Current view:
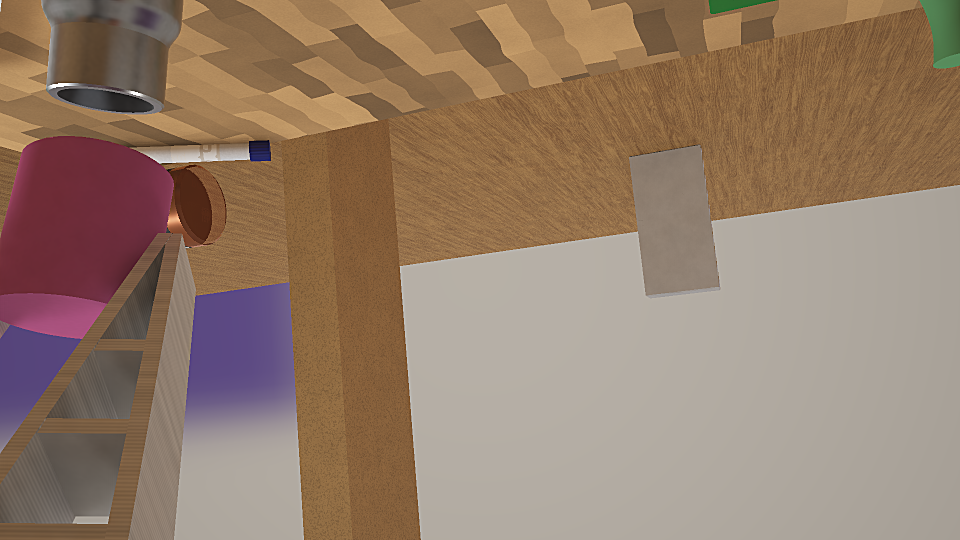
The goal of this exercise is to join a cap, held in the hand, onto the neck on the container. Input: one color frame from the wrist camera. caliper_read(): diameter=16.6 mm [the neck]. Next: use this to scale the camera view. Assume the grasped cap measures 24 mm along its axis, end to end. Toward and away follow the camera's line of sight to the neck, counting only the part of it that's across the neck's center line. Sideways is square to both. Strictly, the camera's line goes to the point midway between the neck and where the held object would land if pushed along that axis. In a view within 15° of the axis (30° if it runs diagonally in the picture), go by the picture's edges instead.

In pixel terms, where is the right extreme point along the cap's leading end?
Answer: [173, 185]
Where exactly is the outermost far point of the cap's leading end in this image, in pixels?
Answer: [95, 198]
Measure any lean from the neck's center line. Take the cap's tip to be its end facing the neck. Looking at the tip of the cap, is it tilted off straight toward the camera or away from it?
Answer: Away
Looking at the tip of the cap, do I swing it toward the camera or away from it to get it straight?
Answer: Toward
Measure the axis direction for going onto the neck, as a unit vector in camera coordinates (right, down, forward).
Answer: [0.05, -1.00, 0.06]
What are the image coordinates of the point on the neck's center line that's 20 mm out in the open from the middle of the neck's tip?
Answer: [96, 229]
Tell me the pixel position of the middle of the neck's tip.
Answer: [106, 101]
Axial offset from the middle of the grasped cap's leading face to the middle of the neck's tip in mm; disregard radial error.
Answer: 10.9 mm
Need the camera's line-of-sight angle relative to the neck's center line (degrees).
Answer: 77°
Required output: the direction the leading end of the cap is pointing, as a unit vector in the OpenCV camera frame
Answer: [0.01, -0.93, 0.37]
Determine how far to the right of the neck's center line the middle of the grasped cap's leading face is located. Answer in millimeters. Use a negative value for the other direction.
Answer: -0.1
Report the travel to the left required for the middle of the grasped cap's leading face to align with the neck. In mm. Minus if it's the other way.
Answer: -0.1
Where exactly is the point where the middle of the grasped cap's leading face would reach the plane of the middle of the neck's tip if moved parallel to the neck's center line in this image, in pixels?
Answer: [106, 101]
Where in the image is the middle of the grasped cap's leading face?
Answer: [100, 171]
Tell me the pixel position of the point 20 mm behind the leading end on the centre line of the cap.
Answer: [74, 293]
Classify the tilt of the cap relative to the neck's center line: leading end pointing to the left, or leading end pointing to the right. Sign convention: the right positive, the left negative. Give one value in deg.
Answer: 6
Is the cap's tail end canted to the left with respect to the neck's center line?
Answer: Yes
